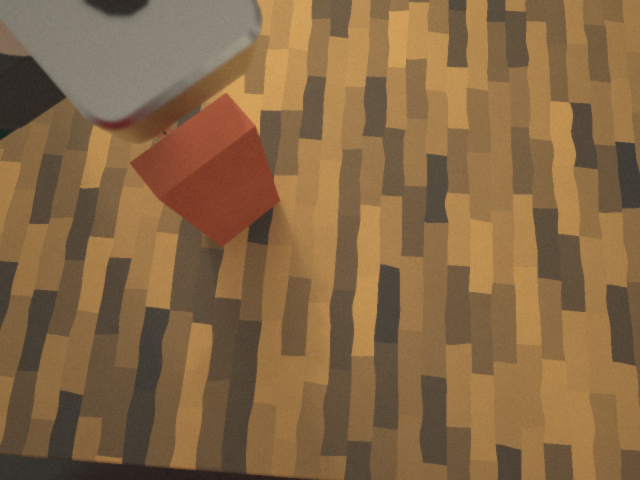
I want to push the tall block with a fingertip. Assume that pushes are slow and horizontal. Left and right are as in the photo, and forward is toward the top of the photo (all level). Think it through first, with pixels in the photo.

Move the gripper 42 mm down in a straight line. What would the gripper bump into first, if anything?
Path of the gripper's tip: (162, 130) to (185, 158)
Height above the table: 93 mm to 52 mm
Nothing is in the way.
Answer: Nothing
